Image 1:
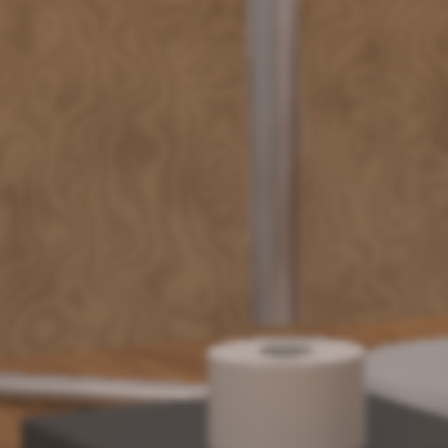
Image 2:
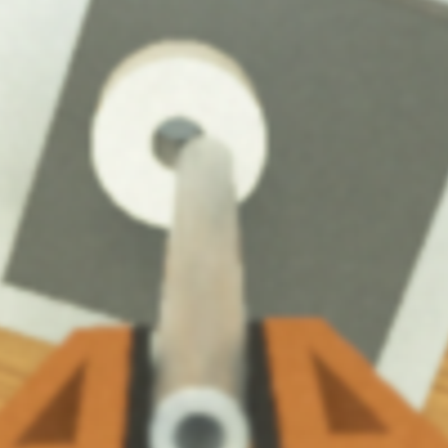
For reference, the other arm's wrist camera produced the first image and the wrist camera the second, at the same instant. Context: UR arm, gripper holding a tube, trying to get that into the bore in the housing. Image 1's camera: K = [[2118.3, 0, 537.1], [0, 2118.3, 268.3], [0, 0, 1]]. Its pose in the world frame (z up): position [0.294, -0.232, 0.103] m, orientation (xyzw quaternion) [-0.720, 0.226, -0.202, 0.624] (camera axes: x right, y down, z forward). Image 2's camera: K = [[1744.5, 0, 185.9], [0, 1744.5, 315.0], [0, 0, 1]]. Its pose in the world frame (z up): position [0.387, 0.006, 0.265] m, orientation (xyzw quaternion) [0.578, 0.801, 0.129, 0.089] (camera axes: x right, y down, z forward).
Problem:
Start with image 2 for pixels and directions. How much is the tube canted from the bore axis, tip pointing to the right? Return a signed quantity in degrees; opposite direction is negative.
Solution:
1
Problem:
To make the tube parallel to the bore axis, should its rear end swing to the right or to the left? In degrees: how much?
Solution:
1° right
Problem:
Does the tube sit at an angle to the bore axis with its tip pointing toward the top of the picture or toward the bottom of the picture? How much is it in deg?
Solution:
1° down
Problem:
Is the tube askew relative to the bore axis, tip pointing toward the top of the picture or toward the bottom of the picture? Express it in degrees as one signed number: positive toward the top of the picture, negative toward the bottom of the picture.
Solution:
-1
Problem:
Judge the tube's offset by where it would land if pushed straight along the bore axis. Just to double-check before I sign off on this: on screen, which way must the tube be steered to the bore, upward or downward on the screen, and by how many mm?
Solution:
Upward, 1.7 mm
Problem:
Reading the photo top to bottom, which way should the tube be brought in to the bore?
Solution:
Toward the top
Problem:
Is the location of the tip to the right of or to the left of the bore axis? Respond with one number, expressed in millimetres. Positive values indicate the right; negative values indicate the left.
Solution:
3.3
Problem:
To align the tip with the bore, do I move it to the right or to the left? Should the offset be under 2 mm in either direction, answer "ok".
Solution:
Left
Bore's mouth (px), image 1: [286, 350]
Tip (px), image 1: [276, 319]
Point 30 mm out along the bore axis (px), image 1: [284, 132]
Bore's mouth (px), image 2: [179, 144]
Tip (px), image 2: [206, 164]
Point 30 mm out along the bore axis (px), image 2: [179, 203]
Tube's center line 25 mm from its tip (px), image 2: [204, 210]
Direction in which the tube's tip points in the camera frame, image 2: [0.02, -0.28, 0.96]
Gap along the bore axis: 3.8 mm
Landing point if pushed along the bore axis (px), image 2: [205, 157]
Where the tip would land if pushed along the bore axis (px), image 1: [277, 346]
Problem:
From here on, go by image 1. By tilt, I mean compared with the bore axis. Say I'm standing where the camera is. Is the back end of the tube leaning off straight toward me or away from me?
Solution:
Toward
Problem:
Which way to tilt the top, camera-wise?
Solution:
Away from the camera.
